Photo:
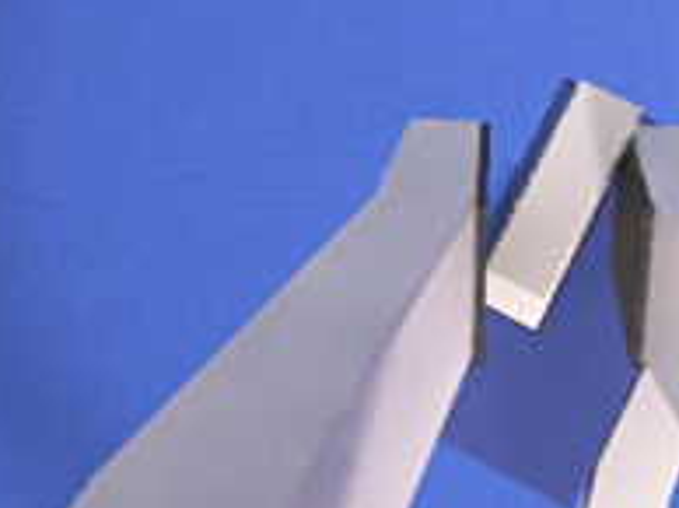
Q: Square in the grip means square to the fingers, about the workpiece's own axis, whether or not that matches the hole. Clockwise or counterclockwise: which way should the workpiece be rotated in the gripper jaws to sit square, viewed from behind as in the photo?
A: Counterclockwise
